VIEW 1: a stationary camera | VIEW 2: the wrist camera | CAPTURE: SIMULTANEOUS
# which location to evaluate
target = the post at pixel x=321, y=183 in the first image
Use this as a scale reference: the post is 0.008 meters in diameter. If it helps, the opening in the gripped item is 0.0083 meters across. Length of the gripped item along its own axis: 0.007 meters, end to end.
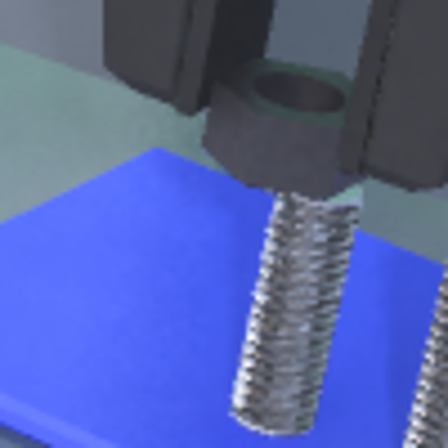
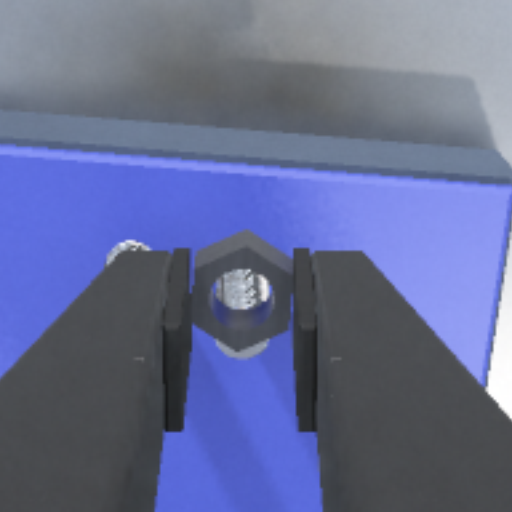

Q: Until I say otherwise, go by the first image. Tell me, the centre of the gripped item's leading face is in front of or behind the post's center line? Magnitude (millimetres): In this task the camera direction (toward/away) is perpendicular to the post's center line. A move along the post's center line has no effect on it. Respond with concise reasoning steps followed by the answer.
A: The first image: leading end at (284,164), post at (321,183)
The second image: leading end at (242,280), post at (242,334)
Let g be the gap along the axis, d the offset away from the first image's camera, and s the offset to the right in the first image
s ≈ -3.5 mm
In the first image it looks 0.9 mm out along the axis: 0.92 g + 0.39 d = 0.9
In the second image it looks -7.2 mm out along the axis: 0.4 g + 0.85 d + 0.33 s = -7.2
Solving: g = 5.0 mm, d = -9.5 mm
=> In front, 9.5 mm

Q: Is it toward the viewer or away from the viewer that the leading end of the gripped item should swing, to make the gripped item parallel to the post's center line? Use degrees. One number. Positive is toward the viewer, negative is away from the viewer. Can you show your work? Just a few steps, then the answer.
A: Leading end at (284,164)
10 mm back along its center line: (307,58)
If it were straight, that would be at (307,58)
The difference has a component of 0.0 px away from the viewer
At about 4.26 px/mm, that's 0.0 / 4.26 = 0.0 mm
Its tail end leans asin(0.0 / 10) = 0° that way
=> 0

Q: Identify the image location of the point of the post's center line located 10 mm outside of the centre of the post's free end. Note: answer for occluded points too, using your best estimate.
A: (344,80)

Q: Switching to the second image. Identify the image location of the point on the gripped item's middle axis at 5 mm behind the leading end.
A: (241,294)

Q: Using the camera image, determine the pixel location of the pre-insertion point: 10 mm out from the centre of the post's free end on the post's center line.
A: (241,365)

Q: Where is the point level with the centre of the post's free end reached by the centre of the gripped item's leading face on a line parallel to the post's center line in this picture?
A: (242,267)

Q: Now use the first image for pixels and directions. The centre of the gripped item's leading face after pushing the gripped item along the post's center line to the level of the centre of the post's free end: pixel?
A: (273,217)
